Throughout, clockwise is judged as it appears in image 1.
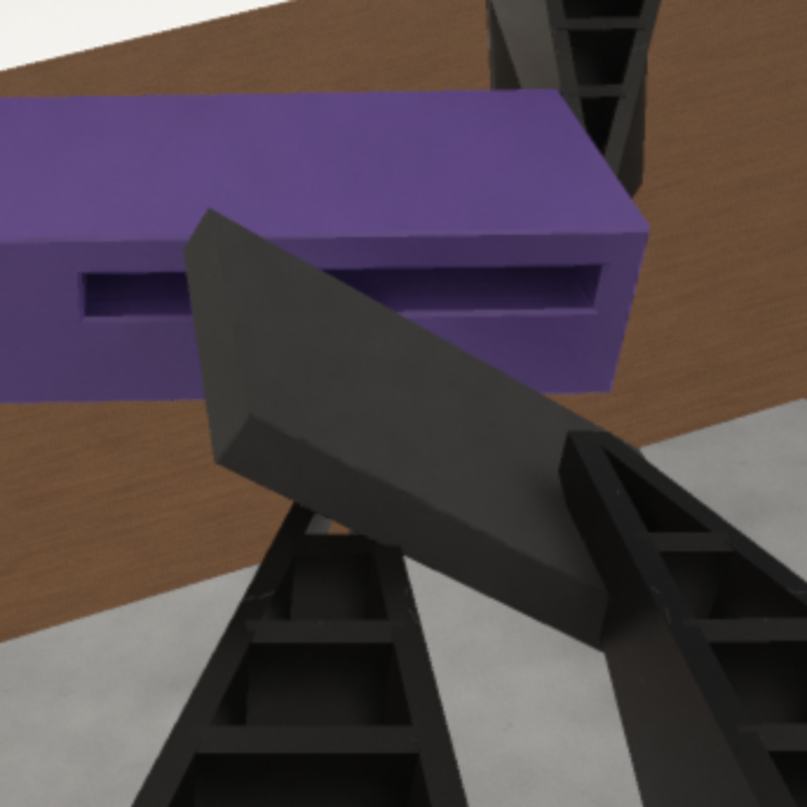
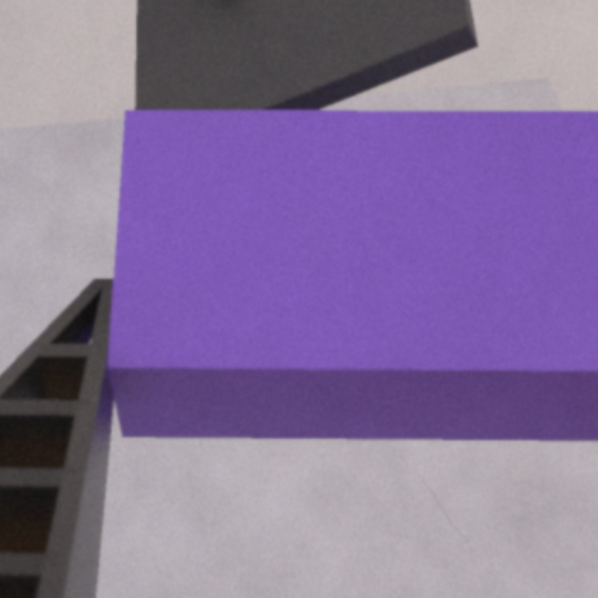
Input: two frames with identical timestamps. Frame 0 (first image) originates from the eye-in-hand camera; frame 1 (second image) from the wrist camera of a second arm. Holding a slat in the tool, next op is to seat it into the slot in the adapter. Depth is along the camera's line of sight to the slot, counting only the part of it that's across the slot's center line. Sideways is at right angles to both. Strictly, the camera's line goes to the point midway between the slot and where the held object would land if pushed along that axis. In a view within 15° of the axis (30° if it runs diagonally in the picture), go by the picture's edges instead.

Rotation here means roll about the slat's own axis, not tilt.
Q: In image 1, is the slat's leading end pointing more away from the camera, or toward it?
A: away

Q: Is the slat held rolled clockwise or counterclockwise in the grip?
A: clockwise

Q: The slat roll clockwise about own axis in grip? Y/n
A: yes
